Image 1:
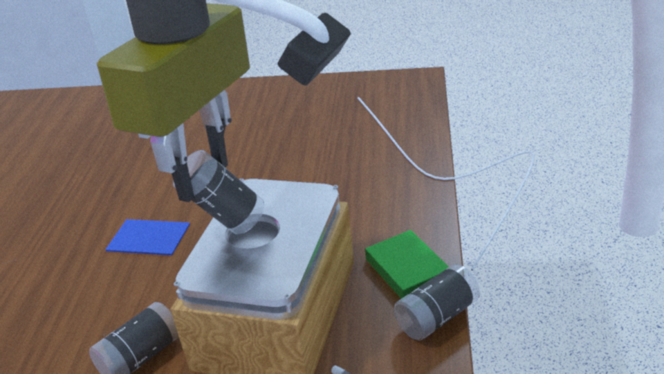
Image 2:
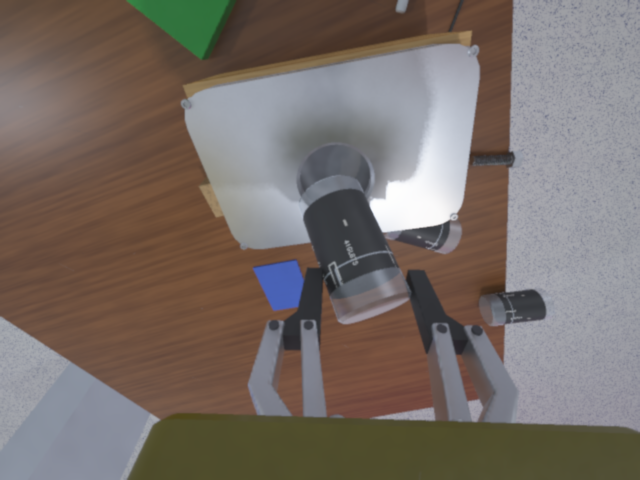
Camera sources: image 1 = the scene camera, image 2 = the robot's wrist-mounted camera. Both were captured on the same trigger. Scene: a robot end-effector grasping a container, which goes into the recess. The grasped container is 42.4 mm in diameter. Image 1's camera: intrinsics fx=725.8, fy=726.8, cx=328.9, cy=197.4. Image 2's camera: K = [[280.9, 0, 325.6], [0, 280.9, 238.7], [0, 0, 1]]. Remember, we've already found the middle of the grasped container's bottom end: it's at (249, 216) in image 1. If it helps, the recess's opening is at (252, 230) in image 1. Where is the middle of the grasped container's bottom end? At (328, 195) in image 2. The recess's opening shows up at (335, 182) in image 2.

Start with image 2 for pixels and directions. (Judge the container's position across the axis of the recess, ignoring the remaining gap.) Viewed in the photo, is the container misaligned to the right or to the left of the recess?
Left
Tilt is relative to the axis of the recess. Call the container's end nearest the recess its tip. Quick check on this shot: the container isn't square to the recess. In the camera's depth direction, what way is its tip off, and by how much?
Toward the camera, 31°
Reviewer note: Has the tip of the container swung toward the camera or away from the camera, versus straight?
The tip has swung 31° toward the camera.
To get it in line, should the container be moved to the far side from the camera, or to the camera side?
To the camera side, 4 mm.
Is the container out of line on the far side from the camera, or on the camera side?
On the far side from the camera, 4 mm.
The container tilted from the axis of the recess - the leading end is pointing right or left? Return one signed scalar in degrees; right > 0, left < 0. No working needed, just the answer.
-16
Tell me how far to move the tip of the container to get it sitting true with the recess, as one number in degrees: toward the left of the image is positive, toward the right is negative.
-16°
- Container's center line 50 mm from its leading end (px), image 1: (211, 186)
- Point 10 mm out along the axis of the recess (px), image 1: (250, 222)
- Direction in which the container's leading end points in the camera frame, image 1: [0.64, 0.57, 0.52]
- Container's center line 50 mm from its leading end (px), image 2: (356, 263)
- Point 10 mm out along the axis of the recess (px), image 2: (336, 188)
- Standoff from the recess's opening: 12 mm
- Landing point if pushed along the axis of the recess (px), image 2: (328, 187)
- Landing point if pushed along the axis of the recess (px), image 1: (251, 226)
